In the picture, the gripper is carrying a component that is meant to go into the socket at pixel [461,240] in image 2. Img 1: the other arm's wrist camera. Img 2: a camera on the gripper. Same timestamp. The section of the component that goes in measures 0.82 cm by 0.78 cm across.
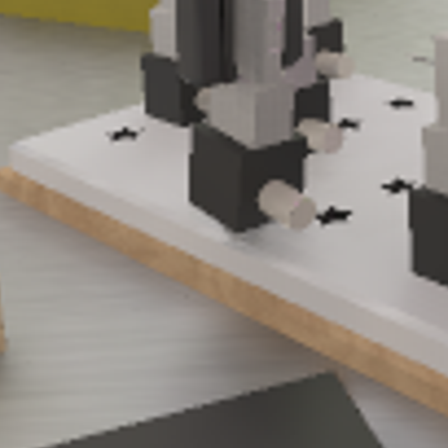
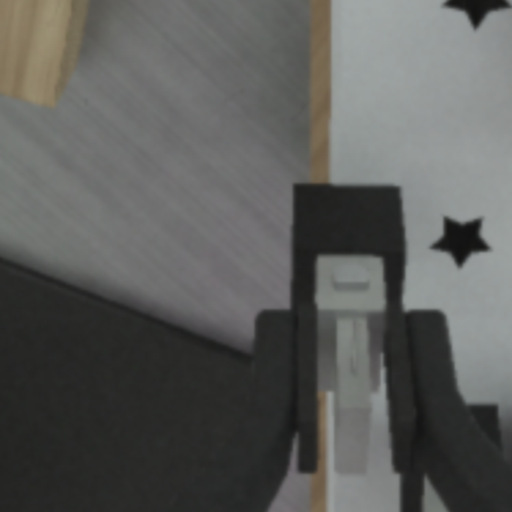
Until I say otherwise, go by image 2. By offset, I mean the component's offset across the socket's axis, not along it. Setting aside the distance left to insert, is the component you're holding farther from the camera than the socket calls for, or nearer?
Nearer
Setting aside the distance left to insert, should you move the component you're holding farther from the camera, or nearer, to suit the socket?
Farther
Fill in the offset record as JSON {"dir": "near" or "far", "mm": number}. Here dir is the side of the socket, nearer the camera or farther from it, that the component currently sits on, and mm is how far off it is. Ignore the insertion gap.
{"dir": "near", "mm": 6.5}
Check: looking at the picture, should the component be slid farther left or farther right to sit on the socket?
Farther right
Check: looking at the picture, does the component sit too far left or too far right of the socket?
Too far left
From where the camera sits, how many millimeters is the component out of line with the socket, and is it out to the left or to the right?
17.7 mm, to the left
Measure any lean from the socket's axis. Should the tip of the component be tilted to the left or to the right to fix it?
The tip should be tilted to the right.
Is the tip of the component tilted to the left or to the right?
The tip is tilted to the left.
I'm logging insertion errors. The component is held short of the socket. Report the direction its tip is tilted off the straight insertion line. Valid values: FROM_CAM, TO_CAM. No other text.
TO_CAM
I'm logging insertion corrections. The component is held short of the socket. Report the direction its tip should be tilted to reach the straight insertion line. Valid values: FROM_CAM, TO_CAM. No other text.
FROM_CAM
